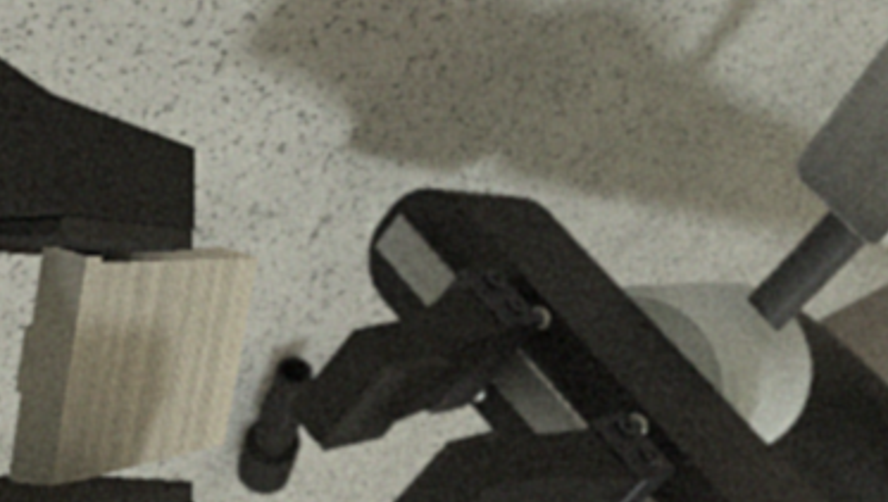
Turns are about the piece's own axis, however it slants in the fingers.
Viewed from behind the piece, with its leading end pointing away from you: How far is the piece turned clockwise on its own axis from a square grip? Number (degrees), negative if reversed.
16
